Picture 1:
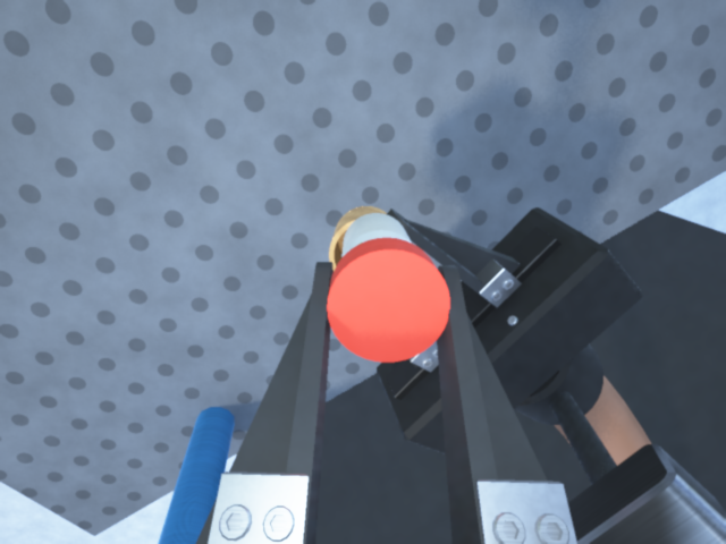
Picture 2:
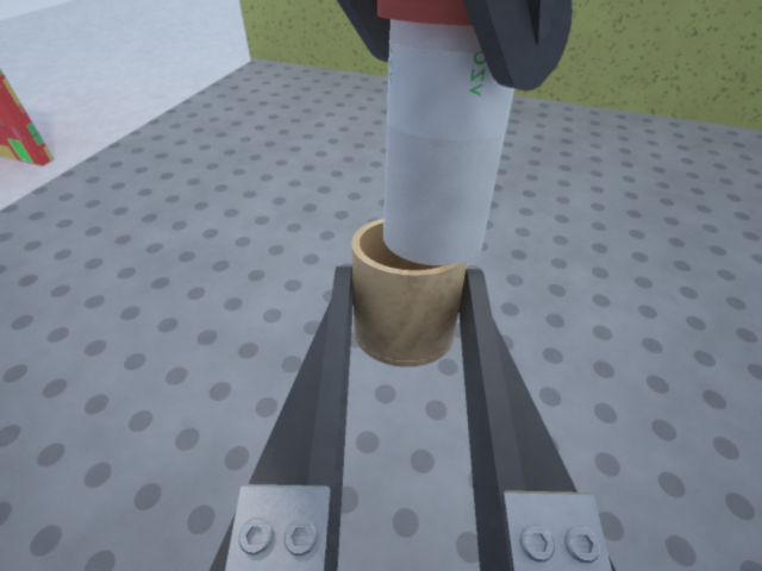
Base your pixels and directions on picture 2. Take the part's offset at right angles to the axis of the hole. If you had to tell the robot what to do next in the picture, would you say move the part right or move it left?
I'd say move it left.
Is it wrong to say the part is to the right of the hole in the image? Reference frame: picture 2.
No
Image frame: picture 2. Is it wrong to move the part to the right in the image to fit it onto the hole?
Yes
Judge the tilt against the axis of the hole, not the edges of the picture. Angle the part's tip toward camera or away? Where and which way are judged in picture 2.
toward
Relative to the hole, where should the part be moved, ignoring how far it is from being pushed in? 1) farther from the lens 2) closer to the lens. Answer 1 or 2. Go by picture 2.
2
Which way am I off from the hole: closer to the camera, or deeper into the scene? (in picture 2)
Deeper into the scene.
